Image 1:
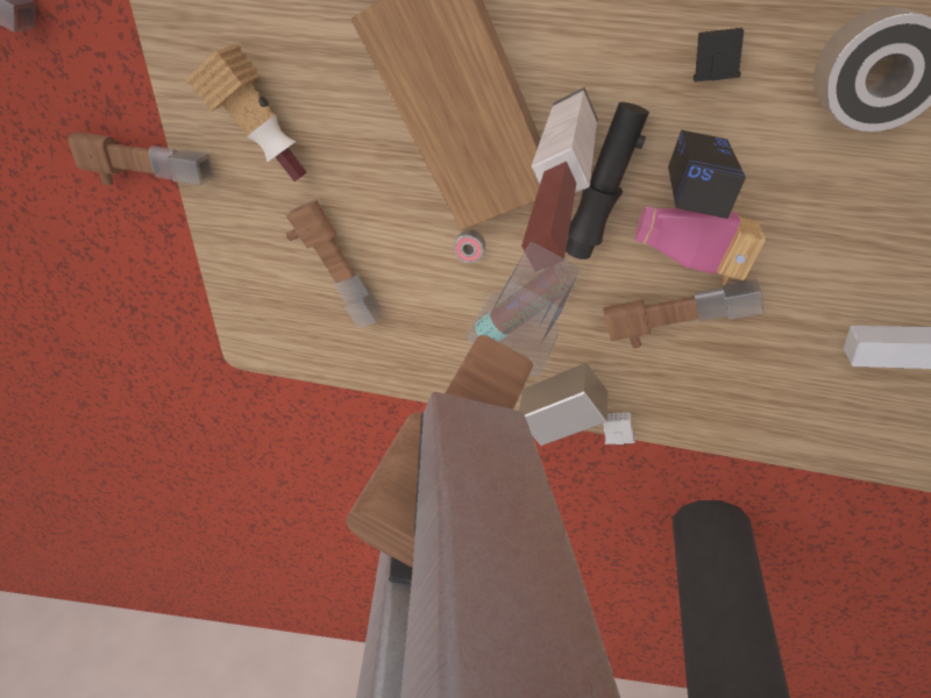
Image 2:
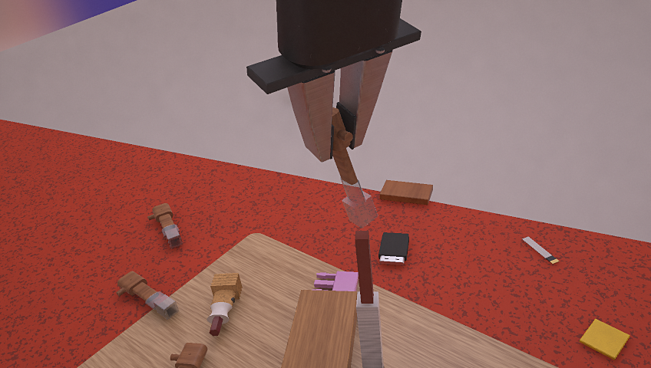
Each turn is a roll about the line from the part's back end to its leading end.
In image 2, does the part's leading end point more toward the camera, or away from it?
Away
